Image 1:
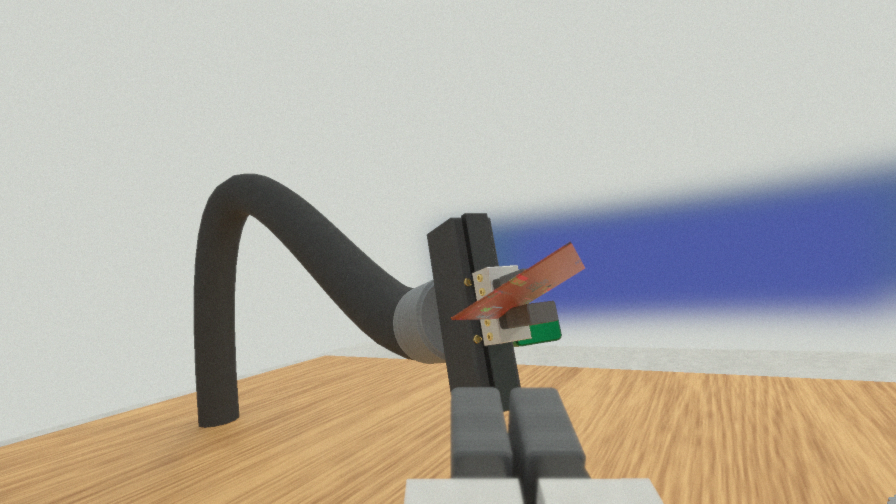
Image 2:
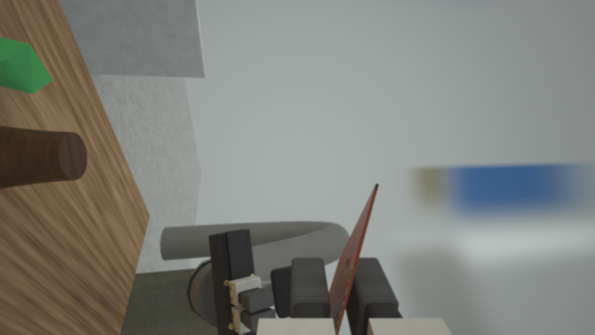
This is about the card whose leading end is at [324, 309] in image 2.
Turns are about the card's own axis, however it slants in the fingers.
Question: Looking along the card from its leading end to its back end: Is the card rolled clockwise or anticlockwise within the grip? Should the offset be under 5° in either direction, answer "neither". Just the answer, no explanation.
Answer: Anticlockwise

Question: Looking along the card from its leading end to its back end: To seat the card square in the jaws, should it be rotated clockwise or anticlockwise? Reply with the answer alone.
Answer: Clockwise

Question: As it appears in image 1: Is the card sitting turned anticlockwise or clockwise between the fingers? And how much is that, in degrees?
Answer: Anticlockwise, 21.3°

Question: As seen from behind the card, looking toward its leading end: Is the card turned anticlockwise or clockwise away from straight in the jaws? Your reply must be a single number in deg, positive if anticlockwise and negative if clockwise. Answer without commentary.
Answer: -21.3
